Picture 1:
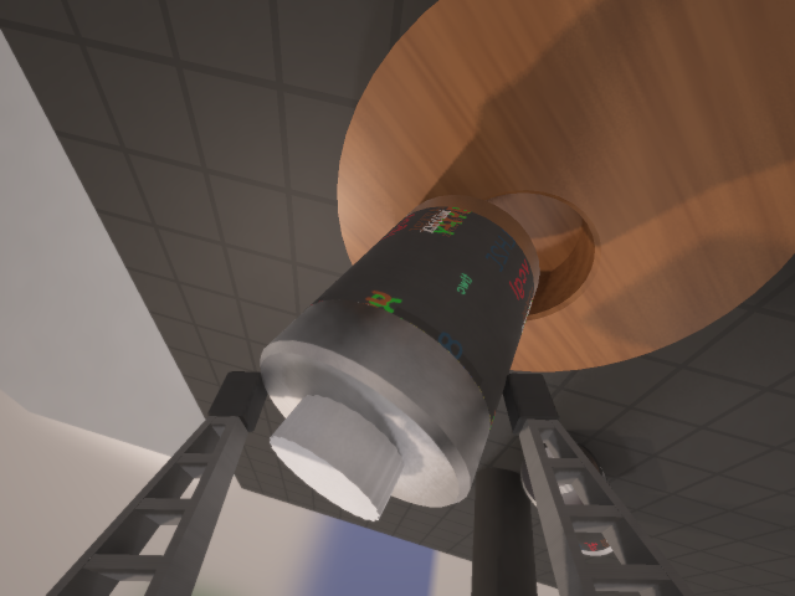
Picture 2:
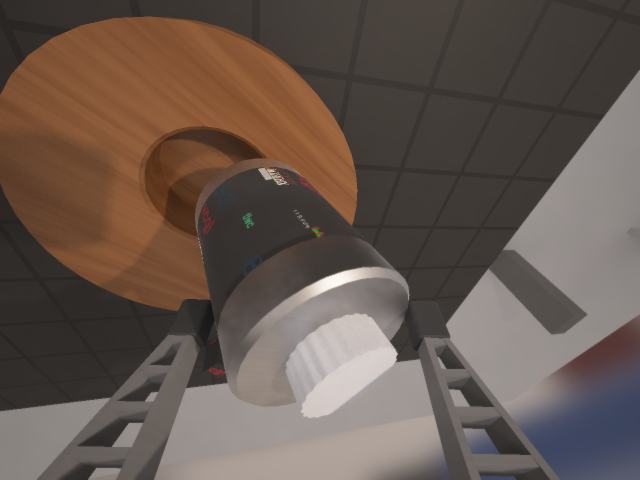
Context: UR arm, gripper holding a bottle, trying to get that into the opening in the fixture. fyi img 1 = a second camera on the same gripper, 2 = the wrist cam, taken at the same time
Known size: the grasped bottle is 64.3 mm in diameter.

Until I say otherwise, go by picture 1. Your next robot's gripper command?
Tilt the bottle's back end 15 degrees right, pivoting on its leading end. Move the bottle 21.8 mm right and 10.5 mm farther from the camera. Then push it straight in.
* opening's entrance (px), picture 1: [511, 265]
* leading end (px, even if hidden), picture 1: [462, 264]
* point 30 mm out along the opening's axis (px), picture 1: [514, 307]
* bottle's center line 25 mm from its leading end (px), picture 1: [440, 297]
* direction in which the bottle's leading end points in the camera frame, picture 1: [0.47, -0.59, 0.66]
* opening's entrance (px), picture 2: [214, 194]
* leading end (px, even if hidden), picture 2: [258, 214]
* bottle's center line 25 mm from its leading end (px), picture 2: [272, 239]
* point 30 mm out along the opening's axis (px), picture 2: [207, 225]
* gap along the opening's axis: 14.1 mm
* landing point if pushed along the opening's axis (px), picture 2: [258, 201]
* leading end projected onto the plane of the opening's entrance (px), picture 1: [464, 247]
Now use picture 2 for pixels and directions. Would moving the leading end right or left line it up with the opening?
left
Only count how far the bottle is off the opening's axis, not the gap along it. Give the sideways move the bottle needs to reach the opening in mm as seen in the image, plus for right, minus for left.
-24.2 mm
